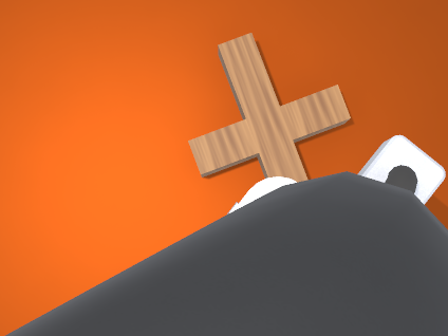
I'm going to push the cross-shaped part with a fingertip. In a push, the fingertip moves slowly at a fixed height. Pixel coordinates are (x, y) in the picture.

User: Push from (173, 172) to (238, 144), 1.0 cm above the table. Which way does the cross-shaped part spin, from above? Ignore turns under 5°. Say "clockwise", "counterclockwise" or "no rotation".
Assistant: no rotation
